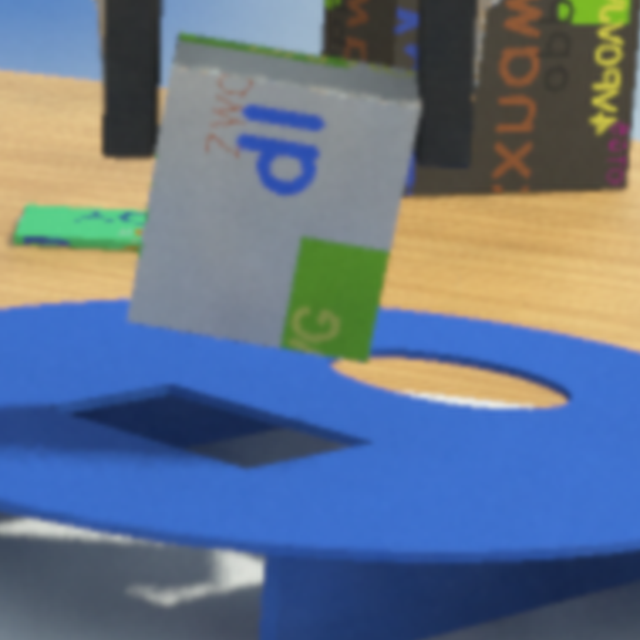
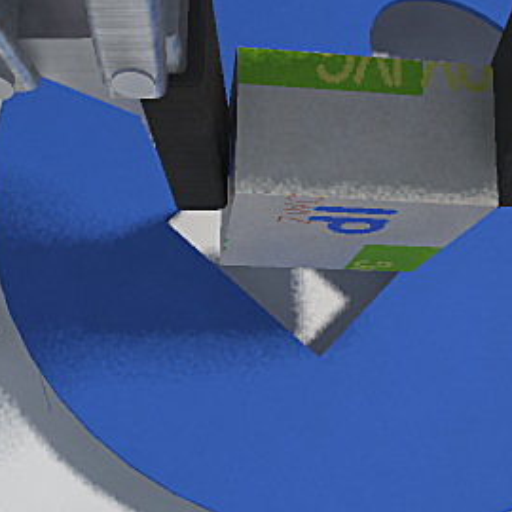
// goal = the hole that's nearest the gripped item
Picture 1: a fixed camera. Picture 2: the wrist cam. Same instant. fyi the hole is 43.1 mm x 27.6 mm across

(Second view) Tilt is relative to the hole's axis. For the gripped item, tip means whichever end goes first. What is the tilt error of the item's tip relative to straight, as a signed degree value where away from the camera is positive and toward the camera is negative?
+6°
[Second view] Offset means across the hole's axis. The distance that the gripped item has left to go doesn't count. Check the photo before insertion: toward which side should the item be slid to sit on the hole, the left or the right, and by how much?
The left, 6 mm
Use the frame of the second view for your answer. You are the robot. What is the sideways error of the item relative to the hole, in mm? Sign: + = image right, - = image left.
+6 mm
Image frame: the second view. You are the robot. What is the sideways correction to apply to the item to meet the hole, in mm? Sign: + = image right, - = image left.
-6 mm
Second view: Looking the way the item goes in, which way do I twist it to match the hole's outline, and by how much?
Clockwise, 43°
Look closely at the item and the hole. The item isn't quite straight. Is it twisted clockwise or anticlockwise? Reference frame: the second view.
anticlockwise
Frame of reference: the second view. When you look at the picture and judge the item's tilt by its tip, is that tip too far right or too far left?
The tip is too far left.
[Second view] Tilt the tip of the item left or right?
Right
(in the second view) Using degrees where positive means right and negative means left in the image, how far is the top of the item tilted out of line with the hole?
8°
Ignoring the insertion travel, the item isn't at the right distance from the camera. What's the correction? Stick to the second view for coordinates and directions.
Move it farther from the camera.
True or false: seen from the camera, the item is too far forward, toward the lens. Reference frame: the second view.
True
